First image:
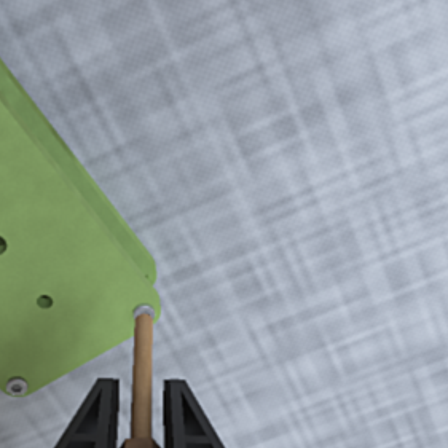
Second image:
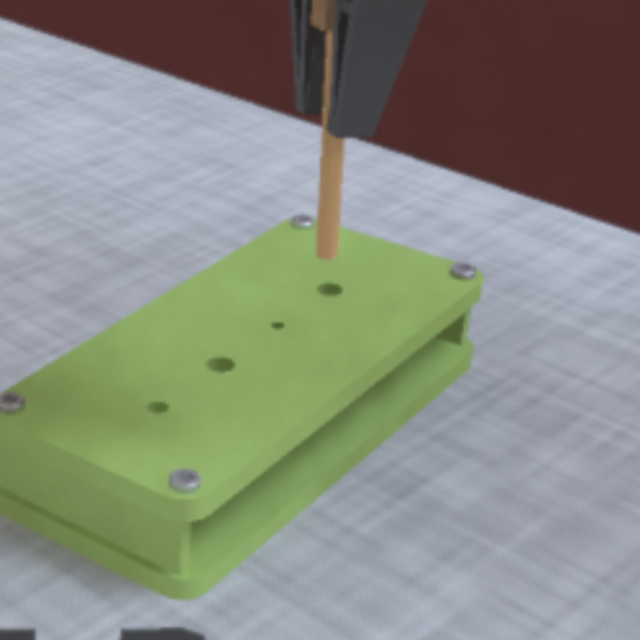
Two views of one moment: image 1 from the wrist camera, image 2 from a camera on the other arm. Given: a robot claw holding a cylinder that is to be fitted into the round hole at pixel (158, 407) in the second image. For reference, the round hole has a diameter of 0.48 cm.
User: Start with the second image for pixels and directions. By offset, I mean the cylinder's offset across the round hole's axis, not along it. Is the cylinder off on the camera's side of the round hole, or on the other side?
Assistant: the camera's side
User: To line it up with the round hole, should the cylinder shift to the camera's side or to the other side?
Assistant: the other side
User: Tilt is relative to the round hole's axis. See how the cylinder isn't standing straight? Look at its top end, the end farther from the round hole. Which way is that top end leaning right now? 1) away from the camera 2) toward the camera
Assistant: 1
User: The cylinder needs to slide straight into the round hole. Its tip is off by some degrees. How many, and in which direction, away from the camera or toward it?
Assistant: 3.3 degrees, toward the camera.
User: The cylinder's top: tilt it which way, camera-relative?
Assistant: Toward the camera.
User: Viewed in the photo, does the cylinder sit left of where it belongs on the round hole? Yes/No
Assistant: No
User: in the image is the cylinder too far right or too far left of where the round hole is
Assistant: too far right
